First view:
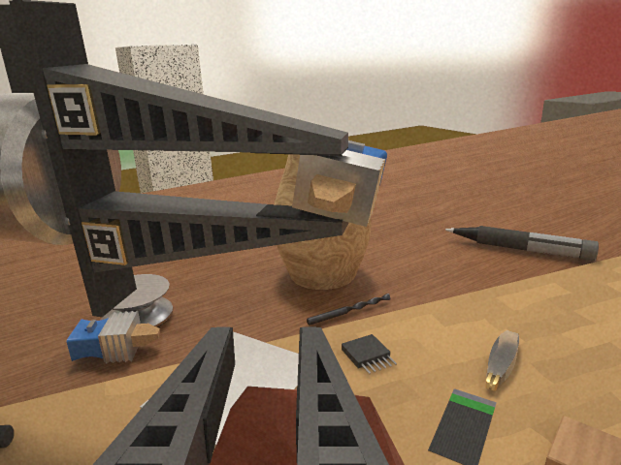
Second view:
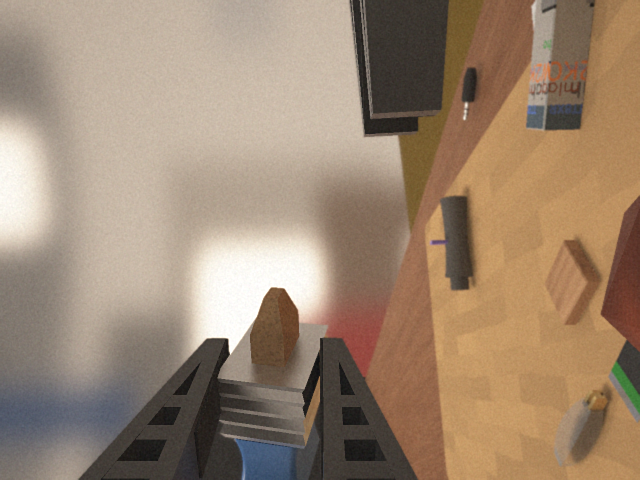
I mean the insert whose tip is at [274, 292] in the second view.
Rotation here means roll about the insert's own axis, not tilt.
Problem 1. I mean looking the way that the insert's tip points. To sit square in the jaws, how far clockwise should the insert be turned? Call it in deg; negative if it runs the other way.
12

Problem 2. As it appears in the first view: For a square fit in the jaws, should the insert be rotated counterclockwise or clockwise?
Counterclockwise

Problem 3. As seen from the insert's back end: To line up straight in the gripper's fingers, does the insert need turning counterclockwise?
No
